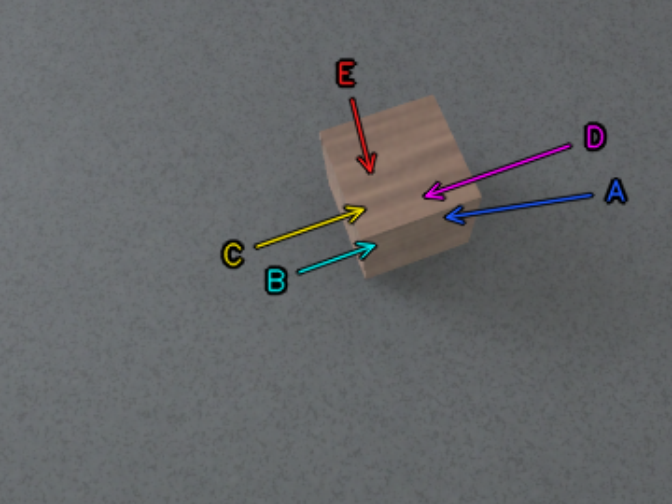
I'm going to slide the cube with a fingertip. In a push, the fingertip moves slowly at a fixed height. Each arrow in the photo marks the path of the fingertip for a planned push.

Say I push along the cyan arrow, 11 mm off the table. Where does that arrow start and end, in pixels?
From (299, 272) to (373, 245)

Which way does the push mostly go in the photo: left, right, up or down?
right

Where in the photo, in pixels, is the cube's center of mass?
(398, 190)

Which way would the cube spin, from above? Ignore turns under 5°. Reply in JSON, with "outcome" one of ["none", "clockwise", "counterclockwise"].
{"outcome": "counterclockwise"}
